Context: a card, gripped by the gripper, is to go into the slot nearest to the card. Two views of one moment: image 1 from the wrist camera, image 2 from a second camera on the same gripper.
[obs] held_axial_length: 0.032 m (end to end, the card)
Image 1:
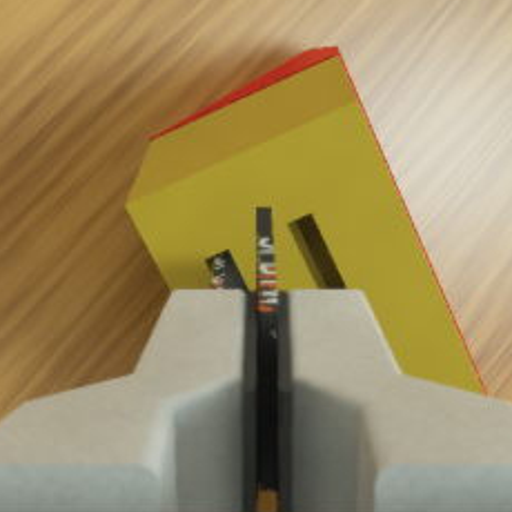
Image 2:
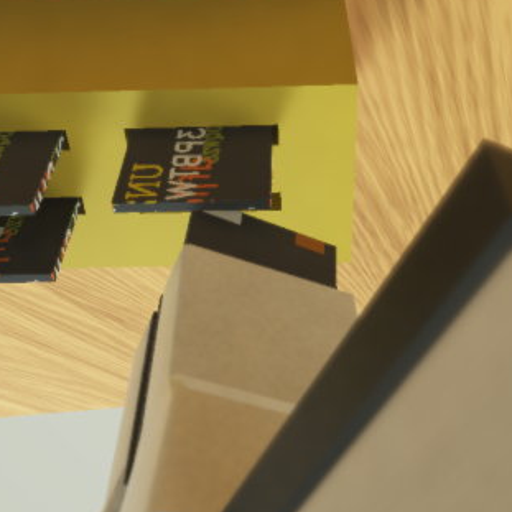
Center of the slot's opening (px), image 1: [332, 289]
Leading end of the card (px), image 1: [263, 286]
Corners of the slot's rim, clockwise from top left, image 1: [286, 223], [311, 212], [376, 352], [352, 362]
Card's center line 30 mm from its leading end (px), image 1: [267, 395]
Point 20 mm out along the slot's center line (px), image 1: [341, 343]
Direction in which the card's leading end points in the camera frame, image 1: [-0.02, -0.40, 0.92]
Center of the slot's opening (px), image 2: [209, 203]
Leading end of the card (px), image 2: [265, 225]
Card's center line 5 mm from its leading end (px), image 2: [263, 245]
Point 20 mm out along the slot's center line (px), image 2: [200, 278]
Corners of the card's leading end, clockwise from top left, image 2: [196, 195], [336, 245], [330, 254], [192, 204]
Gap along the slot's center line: 15 mm
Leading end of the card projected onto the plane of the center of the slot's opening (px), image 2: [267, 169]
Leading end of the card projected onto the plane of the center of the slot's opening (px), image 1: [263, 248]
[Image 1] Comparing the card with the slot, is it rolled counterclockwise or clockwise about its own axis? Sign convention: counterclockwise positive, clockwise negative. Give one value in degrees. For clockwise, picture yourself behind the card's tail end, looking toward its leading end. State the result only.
-25
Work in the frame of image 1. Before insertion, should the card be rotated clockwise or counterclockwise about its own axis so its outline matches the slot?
Counterclockwise
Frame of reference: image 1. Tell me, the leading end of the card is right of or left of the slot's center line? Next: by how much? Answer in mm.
Left, 10 mm
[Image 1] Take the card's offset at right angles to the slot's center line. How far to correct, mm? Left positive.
-10 mm
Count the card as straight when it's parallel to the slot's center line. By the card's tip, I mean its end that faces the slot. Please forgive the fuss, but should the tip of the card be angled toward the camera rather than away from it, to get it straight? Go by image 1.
No
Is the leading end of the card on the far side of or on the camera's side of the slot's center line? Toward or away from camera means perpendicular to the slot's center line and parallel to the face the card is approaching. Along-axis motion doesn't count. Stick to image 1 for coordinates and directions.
Camera's side
